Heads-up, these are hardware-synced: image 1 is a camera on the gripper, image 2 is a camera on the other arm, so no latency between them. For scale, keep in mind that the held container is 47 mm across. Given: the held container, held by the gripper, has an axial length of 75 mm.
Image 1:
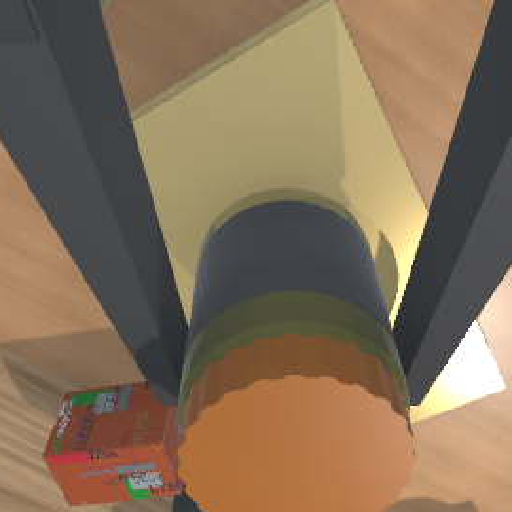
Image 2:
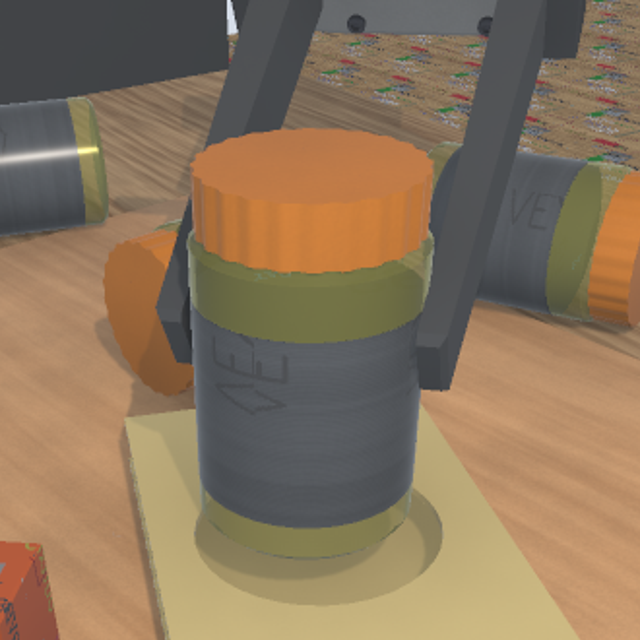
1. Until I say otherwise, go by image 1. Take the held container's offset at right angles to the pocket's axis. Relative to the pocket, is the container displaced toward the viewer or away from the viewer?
Toward the viewer
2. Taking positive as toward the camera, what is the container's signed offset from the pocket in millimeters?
+8 mm
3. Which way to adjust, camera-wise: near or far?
Far.
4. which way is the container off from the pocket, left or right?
left
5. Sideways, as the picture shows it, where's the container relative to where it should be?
Too far left
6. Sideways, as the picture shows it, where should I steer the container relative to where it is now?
Further right
